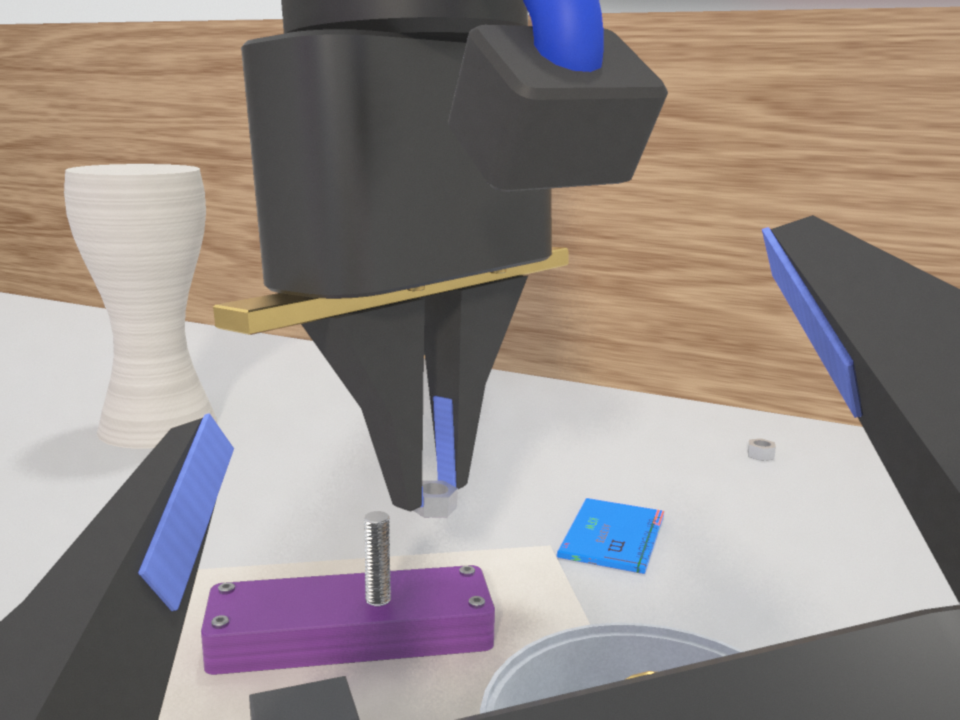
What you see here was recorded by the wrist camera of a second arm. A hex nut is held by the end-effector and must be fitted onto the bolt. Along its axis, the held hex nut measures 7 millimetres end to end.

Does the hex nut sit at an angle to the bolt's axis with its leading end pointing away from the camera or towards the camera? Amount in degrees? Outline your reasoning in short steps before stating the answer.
If it were straight, the hex nut would be seen about 64° from end-on
It's seen about 65° from end-on
Its back end leans 65 - 64 = 1° away from the camera, so its leading end points towards the camera
=> Towards, 1°
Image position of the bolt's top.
[376, 516]
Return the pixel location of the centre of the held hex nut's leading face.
[433, 508]
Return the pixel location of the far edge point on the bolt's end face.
[377, 510]
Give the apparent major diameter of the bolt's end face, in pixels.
25 px
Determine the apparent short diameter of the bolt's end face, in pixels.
11 px
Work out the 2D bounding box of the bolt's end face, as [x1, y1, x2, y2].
[364, 510, 389, 522]
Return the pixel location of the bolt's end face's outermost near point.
[376, 522]
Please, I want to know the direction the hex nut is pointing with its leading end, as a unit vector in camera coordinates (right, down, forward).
[-0.07, 0.96, 0.27]
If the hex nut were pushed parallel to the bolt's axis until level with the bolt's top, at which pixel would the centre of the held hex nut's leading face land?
[433, 512]
